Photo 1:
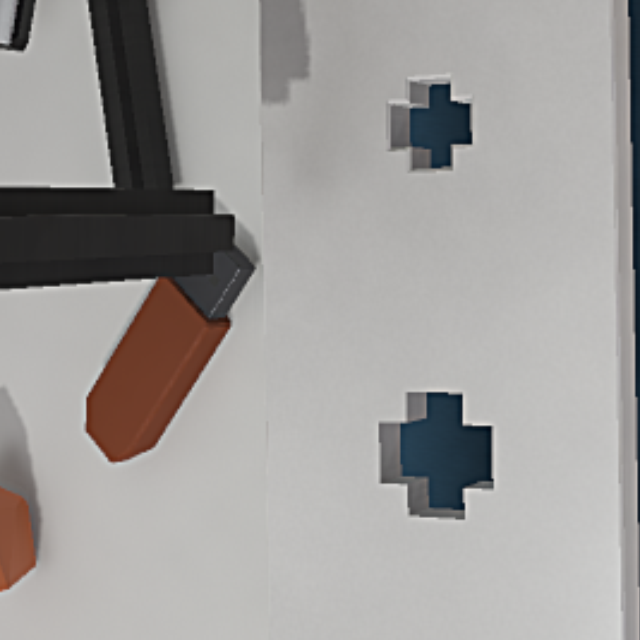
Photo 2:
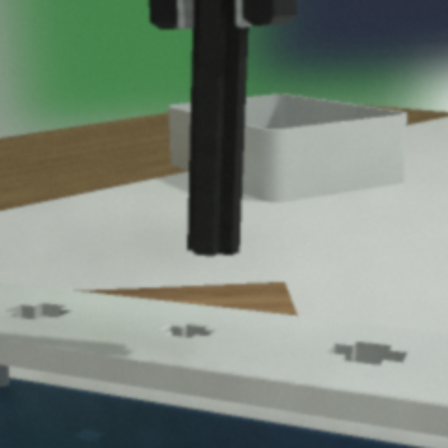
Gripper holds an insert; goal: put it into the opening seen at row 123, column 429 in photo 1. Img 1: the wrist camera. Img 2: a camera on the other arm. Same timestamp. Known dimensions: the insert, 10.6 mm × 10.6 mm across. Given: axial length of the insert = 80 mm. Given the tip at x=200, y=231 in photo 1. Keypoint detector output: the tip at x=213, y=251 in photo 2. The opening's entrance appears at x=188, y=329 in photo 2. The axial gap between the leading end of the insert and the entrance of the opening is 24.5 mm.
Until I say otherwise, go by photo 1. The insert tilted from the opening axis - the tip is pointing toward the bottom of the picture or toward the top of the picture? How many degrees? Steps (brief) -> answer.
Tip at x=200, y=231
30 mm back along its center line: x=40, y=236
If it were straight, that would be at x=44, y=230
The difference has a component of 6.4 px toward the bottom of the picture
At about 9.2 px/mm, that's 6.4 / 9.2 = 0.7 mm
Its tail end leans asin(0.7 / 30) = 1° that way, so its tip points toward the top of the picture
Answer: Up, 1°
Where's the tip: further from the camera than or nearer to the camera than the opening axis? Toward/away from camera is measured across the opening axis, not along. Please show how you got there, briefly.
Photo 1: tip at x=200, y=231, opening at x=429, y=123
Photo 2: tip at x=213, y=251, opening at x=188, y=329
Let g be the gap along the axis, d the offset away from photo 1's camera, and s the offset downward in photo 1
s ≈ 16.5 mm
In photo 1 it looks 26.4 mm out along the axis: 0.43 g + 0.9 d - 0.09 s = 26.4
In photo 2 it looks 16.9 mm out along the axis: 0.96 g - 0.24 d - 0.13 s = 16.9
Solving: g = 24.6 mm, d = 19.2 mm
Answer: Further
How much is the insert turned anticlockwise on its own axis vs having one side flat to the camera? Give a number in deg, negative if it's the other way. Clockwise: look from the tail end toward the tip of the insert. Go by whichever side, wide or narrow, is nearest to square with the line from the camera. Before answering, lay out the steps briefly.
Across its tip, its midline runs from x=199, y=273 to x=200, y=189
Square to the camera, that would run from x=201, y=273 to x=199, y=189
So it's rolled about 3° clockwise
Answer: -3
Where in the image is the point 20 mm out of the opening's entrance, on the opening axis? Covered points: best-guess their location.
x=360, y=111
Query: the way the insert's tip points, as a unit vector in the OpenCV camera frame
[0.45, -0.02, 0.89]
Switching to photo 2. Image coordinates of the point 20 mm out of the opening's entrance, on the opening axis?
x=189, y=252
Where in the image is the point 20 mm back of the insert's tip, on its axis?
x=216, y=159
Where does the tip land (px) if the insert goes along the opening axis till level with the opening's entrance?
x=211, y=360
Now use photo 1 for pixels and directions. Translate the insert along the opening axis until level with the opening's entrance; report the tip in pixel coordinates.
x=297, y=232
